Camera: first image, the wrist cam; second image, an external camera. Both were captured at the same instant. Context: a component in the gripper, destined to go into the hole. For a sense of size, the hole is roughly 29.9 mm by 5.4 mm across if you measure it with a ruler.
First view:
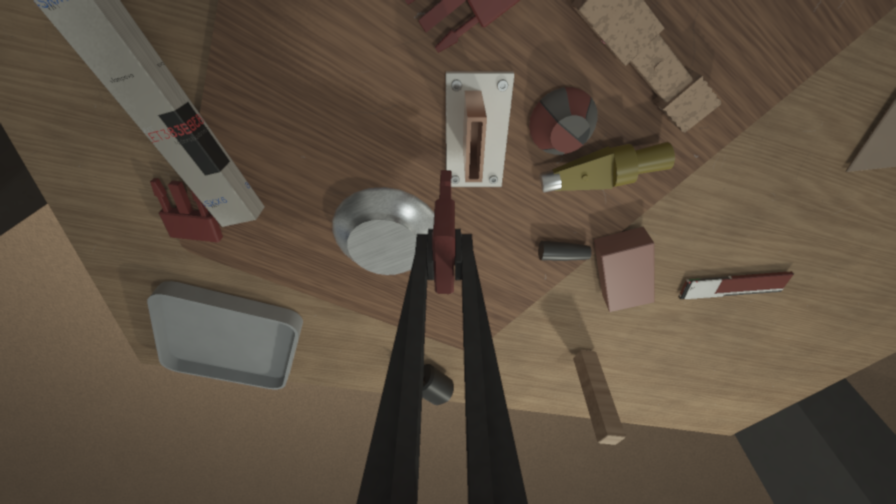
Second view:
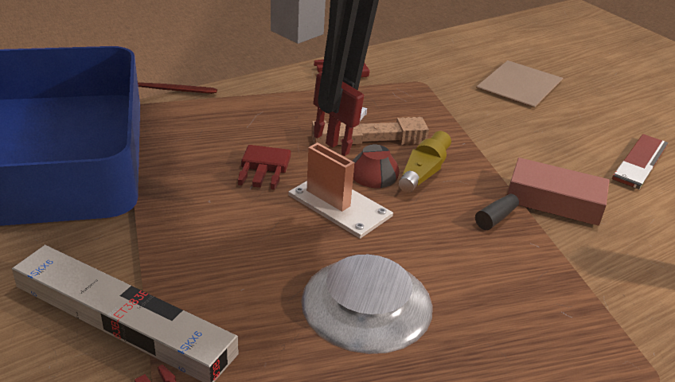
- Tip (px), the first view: (446, 194)
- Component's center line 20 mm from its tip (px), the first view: (445, 223)
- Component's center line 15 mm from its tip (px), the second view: (334, 125)

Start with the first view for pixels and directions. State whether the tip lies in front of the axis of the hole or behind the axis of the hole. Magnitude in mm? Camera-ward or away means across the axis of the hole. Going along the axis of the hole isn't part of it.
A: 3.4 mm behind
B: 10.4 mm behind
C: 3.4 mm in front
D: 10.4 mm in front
B

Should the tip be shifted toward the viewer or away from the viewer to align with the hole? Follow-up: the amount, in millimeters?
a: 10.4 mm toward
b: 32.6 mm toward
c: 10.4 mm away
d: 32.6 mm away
a
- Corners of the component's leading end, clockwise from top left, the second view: (313, 136), (318, 133), (349, 153), (344, 156)
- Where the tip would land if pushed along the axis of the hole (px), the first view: (446, 173)
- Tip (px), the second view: (331, 144)
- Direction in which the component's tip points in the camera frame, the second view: [-0.12, 0.76, 0.64]
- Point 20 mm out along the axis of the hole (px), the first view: (478, 173)
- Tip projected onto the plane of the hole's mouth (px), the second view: (329, 169)

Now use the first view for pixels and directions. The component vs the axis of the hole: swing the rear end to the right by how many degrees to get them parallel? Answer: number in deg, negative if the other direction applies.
1
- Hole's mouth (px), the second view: (331, 154)
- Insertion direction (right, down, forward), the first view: [0.00, -0.67, 0.74]

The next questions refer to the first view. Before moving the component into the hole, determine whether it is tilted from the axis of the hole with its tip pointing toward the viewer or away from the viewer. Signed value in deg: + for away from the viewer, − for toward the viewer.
-5

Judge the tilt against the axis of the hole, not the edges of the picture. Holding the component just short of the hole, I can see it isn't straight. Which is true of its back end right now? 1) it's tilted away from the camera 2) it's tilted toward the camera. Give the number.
1
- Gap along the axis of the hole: 19.3 mm
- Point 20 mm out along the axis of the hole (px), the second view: (332, 129)
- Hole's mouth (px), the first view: (475, 152)

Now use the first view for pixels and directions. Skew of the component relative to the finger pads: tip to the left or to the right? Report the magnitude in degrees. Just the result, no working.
1° right
